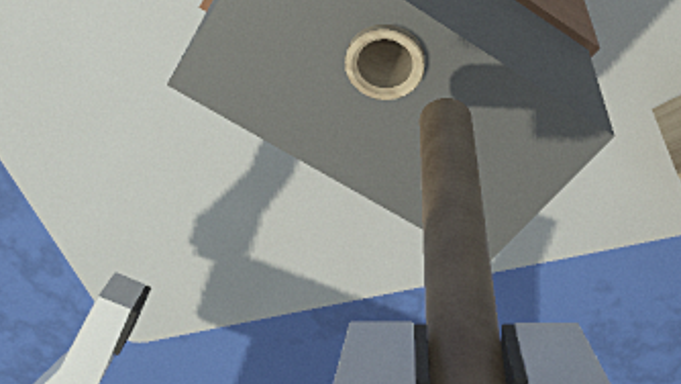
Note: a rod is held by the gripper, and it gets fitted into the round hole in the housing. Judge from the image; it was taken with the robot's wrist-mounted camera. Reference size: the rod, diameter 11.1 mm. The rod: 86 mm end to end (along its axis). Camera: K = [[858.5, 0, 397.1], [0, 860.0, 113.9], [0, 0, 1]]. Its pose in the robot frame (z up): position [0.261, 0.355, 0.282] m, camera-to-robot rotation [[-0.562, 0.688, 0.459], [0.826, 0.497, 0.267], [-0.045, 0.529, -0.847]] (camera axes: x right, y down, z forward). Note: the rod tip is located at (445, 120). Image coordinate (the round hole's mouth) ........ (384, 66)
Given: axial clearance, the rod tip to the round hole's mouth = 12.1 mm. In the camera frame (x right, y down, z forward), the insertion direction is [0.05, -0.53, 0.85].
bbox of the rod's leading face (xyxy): [419, 97, 471, 142]
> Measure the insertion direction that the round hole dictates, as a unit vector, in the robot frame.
[0.00, 0.00, -1.00]
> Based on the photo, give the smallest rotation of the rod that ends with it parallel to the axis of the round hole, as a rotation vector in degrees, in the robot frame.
[2, 1, 0]
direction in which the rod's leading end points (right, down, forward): [0.00, -0.53, 0.85]
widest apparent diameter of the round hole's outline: 56 px
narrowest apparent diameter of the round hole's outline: 49 px
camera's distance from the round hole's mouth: 18.9 cm
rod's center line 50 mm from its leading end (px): (458, 286)
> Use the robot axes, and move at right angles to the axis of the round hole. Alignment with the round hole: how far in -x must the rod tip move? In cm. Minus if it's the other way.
-0.27
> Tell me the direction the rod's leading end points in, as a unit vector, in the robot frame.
[0.02, -0.03, -1.00]
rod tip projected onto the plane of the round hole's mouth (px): (445, 91)
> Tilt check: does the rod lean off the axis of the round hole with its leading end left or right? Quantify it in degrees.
left, 2°
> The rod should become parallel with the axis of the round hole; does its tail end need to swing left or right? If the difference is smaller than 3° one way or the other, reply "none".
none
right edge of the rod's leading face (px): (471, 121)
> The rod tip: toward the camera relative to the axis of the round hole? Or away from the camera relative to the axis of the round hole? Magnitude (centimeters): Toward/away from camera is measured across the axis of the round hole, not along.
away, 0.55 cm
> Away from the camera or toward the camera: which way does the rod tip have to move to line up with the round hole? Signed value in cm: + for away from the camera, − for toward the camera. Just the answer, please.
-0.55
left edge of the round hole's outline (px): (356, 64)
